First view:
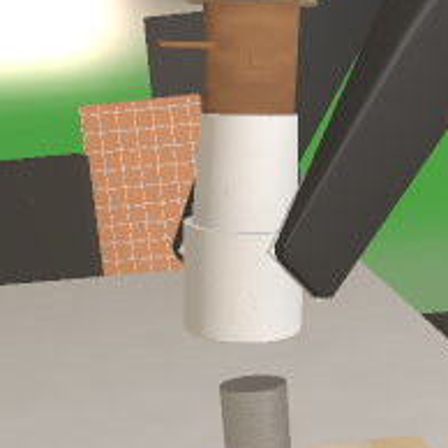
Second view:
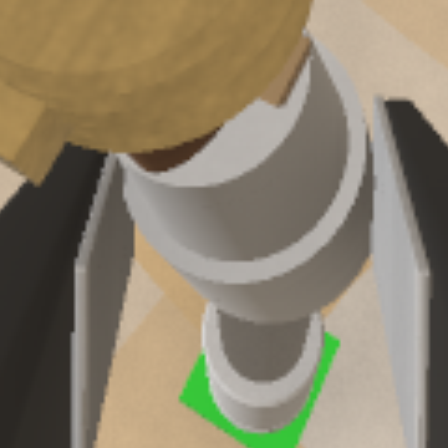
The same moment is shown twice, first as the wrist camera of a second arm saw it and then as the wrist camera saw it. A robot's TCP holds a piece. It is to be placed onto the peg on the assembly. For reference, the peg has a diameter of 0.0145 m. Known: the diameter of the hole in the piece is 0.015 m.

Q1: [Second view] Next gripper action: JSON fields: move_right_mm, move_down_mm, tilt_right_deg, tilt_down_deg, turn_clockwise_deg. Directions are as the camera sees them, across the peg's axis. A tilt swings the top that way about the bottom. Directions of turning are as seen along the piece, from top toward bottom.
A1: {"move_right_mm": -0.3, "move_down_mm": 1.6, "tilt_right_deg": 9, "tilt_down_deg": 0, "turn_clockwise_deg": 0}
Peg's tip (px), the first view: (252, 383)
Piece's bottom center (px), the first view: (241, 325)
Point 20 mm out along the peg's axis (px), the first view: (245, 290)
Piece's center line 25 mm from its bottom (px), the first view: (245, 203)
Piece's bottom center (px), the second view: (272, 196)
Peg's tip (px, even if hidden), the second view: (268, 239)
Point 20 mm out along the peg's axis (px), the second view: (271, 195)
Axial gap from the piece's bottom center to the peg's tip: 12.8 mm
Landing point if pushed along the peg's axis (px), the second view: (270, 224)
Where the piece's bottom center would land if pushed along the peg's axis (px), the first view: (246, 385)
